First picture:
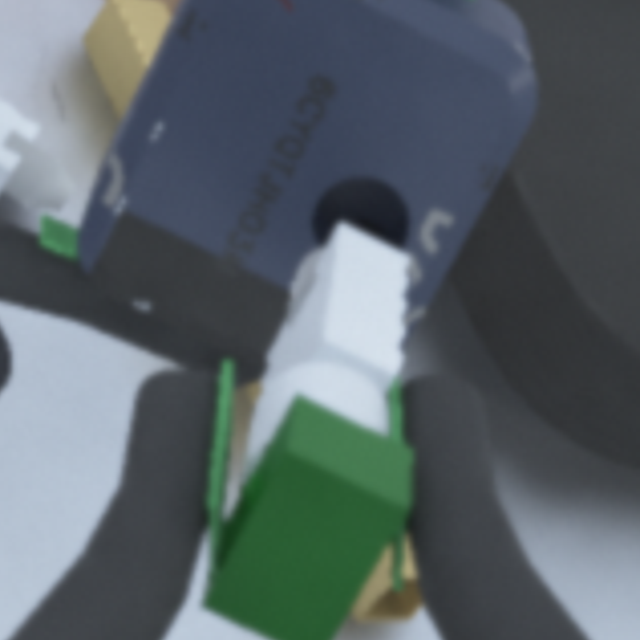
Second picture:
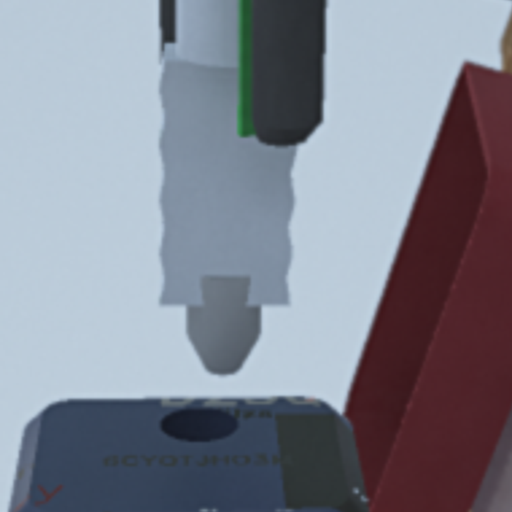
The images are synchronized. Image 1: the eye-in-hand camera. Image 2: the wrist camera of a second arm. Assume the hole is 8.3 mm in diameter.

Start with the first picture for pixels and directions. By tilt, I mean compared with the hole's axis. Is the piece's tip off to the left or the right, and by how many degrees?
The right, 2.0°
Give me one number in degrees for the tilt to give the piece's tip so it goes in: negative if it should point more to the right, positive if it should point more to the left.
+2.0°
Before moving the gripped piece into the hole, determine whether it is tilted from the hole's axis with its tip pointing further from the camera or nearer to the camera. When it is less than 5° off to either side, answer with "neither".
neither
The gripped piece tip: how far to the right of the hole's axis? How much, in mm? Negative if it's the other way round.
-1
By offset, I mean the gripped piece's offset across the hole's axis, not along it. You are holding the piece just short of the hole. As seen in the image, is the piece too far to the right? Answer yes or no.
No
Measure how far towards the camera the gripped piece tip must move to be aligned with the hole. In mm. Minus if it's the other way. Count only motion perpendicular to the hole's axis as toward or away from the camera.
2
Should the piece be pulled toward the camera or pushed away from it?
pulled
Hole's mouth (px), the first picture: (361, 223)
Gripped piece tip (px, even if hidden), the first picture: (342, 272)
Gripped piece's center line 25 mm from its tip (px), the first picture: (326, 388)
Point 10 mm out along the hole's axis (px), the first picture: (360, 263)
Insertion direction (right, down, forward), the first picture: [0.03, -0.43, 0.90]
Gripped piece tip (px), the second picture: (222, 367)
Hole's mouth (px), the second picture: (199, 424)
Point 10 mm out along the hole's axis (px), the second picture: (198, 335)
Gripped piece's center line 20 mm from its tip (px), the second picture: (226, 178)
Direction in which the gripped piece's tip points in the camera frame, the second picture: [0.00, 0.83, 0.55]
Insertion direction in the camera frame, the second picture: [0.02, 0.85, 0.52]
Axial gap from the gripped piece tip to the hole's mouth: 7 mm
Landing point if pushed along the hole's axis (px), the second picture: (222, 426)
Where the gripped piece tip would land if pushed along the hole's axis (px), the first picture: (343, 246)
